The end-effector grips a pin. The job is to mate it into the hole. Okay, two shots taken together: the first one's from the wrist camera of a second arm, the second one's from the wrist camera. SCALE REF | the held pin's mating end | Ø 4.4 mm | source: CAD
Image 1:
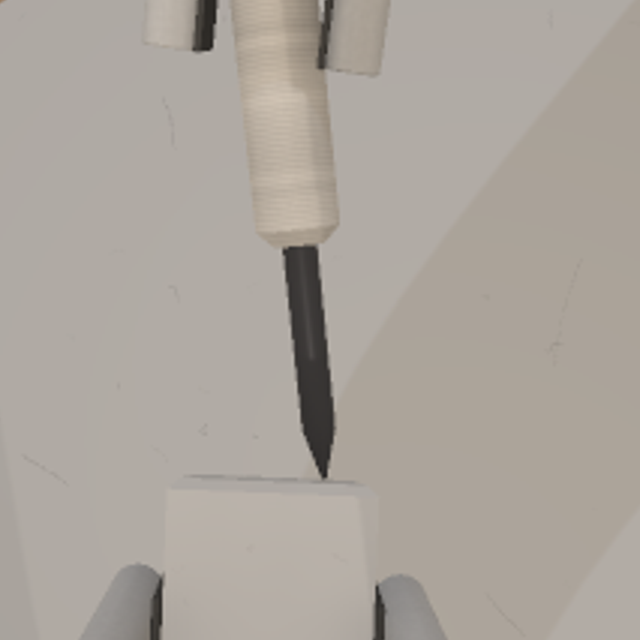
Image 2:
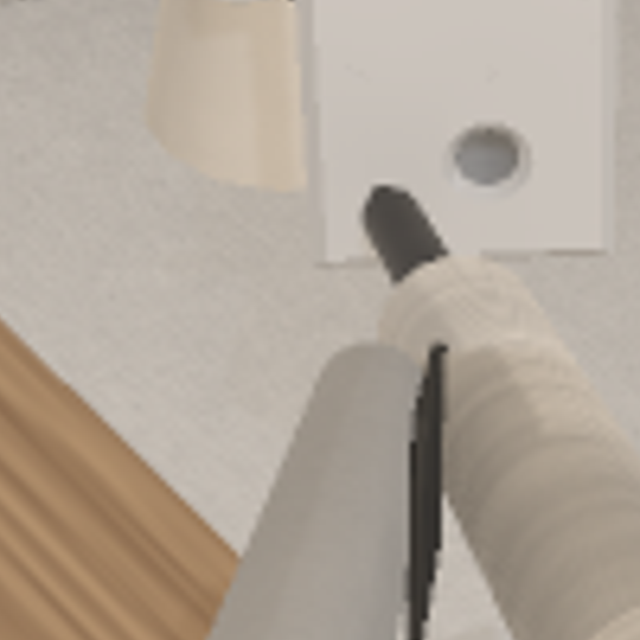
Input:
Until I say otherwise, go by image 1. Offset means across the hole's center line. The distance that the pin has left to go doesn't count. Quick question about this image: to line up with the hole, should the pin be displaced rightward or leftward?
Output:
It should be displaced leftward.
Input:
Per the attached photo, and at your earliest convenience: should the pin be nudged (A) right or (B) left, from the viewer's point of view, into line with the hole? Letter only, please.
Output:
B
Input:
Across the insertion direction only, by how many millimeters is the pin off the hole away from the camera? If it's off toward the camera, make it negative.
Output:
+2 mm
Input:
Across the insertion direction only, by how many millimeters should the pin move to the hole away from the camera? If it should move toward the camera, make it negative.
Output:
-2 mm
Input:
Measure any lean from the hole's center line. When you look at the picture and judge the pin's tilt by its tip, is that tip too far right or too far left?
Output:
The tip is too far right.
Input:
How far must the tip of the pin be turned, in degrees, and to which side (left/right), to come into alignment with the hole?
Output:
8.5 degrees, left
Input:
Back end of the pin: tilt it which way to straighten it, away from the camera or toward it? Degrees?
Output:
Away from the camera, 12.2°
